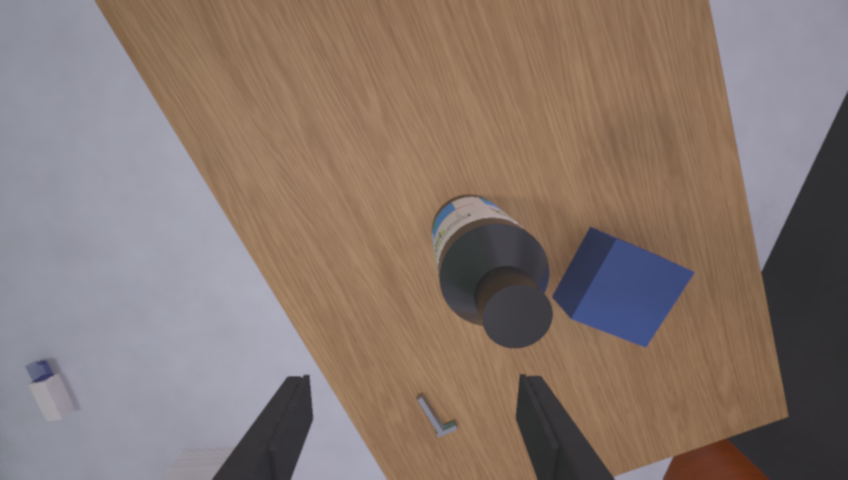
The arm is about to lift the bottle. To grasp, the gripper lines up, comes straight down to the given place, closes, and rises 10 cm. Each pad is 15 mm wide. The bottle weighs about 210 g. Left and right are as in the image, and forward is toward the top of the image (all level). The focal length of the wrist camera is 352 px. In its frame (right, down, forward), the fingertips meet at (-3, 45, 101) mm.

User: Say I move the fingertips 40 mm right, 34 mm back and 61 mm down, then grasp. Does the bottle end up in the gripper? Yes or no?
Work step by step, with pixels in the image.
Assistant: Open fingertips: (437, 366) and (559, 365)
Their height above the table: 121 mm
Way in: clear.
Between the pads: nothing. They close 16 mm to the side of it.
Answer: No

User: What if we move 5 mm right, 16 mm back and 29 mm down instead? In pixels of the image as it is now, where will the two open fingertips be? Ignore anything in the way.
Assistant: (351, 379) and (507, 379)

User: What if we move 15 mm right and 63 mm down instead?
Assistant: (383, 300) and (510, 300)
